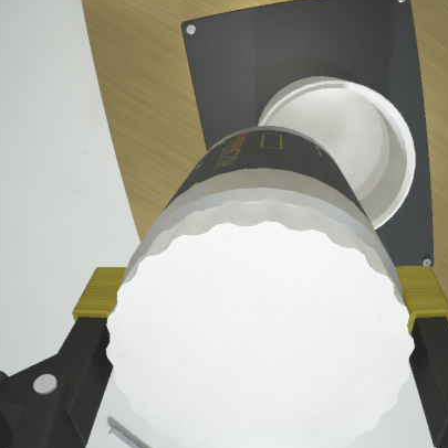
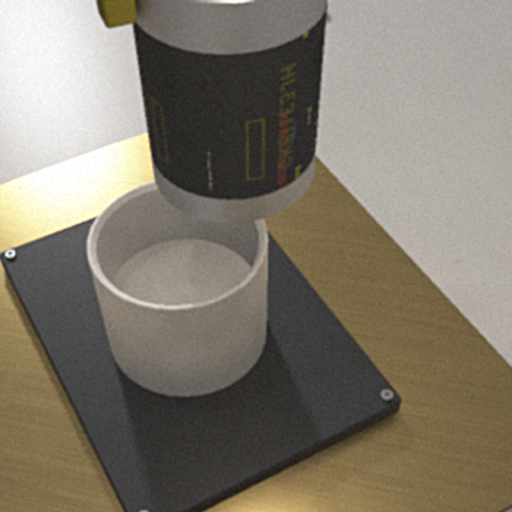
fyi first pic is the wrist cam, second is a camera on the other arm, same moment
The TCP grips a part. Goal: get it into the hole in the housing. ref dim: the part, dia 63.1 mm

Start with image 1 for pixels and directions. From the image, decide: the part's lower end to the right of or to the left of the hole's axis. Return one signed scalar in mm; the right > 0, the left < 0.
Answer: -28.2
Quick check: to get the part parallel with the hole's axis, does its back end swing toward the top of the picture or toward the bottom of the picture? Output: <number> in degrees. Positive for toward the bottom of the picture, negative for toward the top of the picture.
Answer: 0.0
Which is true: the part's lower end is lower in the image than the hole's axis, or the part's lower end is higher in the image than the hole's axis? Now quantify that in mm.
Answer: 12.3 mm lower
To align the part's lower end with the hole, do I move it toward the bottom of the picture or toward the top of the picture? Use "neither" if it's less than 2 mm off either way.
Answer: up
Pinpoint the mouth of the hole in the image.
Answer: (334, 164)
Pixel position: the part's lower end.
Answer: (267, 204)
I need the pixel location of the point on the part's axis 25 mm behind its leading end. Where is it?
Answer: (266, 226)
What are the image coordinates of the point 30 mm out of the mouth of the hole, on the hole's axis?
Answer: (344, 183)
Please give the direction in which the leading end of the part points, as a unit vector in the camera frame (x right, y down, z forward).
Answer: [0.00, -0.39, 0.92]
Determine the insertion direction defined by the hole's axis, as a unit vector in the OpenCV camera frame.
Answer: [0.00, -0.39, 0.92]
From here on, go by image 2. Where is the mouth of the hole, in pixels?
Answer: (177, 238)
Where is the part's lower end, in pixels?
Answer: (233, 169)
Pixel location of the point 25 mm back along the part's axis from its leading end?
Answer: (232, 116)
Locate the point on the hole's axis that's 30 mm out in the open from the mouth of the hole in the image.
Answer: (170, 181)
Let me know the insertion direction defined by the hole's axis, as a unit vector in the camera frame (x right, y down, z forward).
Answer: [0.03, 0.58, 0.81]
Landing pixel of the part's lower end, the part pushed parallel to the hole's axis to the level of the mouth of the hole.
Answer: (234, 201)
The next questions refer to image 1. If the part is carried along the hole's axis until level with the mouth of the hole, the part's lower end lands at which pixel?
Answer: (268, 191)
